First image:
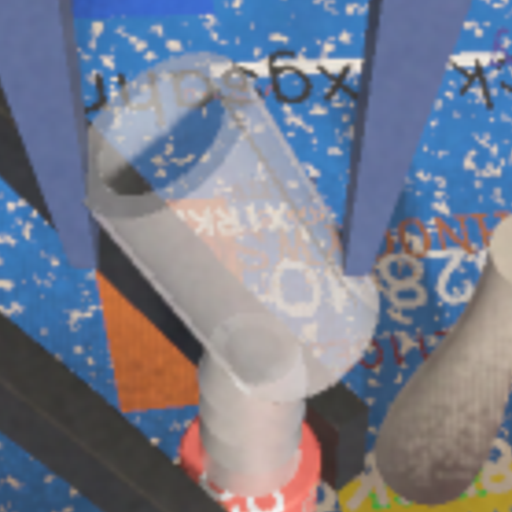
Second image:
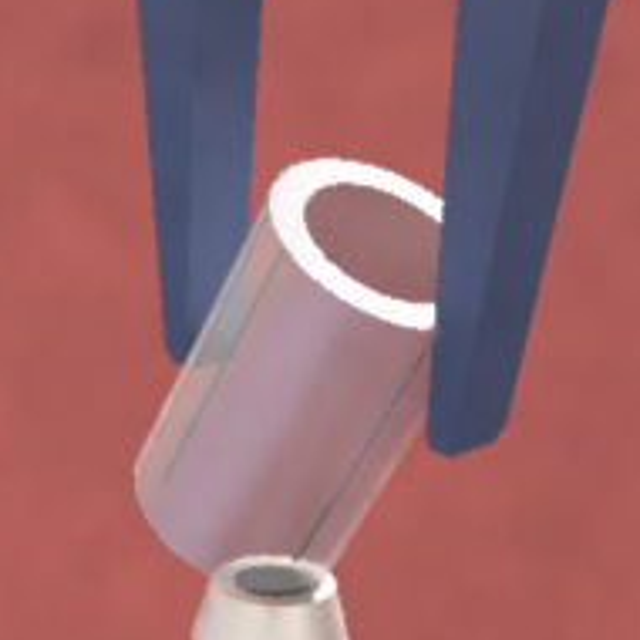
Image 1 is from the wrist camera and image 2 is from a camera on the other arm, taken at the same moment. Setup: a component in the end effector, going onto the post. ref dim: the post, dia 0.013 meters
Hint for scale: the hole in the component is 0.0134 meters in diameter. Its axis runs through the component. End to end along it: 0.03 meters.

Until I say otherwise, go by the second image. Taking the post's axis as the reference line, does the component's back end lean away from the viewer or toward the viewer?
Toward

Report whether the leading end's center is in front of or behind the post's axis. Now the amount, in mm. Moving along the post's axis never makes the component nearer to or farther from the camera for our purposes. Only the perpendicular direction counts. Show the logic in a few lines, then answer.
The second image: leading end at x=238, y=507, post at x=273, y=580
The first image: leading end at x=302, y=331, post at x=253, y=348
Let g be the gap along the axis, d the offset away from the second image's camera, and s the offset to the right in the second image
s ≈ -3.2 mm
In the second image it looks 5.9 mm out along the axis: 0.92 g + 0.4 d = 5.9
In the first image it looks 2.1 mm out along the axis: 0.61 g - 0.57 d - 0.56 s = 2.1
Solving: g = 4.5 mm, d = 4.3 mm
Final answer: Behind, 4.3 mm
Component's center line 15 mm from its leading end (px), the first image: x=237, y=241
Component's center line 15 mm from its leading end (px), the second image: x=308, y=381
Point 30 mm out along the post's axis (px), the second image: x=293, y=222
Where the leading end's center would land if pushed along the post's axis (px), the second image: x=235, y=558
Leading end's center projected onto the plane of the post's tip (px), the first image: x=300, y=357

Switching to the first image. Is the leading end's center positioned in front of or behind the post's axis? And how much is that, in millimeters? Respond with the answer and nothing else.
In front, 0.7 mm

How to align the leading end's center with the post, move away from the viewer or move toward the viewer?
Away
